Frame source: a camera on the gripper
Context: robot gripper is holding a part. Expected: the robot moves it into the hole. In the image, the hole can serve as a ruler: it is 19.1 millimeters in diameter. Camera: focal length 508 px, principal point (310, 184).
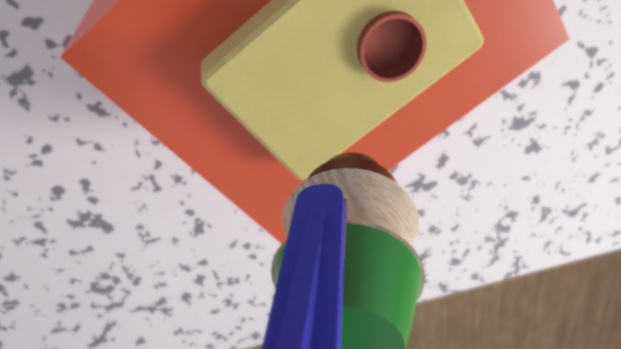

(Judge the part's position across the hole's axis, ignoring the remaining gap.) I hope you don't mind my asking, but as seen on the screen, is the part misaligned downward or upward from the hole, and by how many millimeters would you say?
Downward, 24.7 mm
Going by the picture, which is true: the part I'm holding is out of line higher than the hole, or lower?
lower
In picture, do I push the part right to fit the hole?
Yes
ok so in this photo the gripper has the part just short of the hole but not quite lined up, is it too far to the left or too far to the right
too far to the left
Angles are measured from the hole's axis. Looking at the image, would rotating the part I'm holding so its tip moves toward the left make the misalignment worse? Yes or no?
No
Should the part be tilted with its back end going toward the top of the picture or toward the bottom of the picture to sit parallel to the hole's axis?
Up
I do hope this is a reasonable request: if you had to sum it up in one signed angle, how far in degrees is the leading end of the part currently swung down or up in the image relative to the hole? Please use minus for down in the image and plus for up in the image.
+1.6°
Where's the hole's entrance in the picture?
(393, 49)
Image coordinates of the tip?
(352, 178)
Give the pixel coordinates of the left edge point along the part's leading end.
(320, 176)
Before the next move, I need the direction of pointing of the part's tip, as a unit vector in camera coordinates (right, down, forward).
[0.10, -0.59, 0.80]
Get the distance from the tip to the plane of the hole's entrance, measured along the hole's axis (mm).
32.1
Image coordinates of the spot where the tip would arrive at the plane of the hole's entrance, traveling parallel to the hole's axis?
(327, 125)
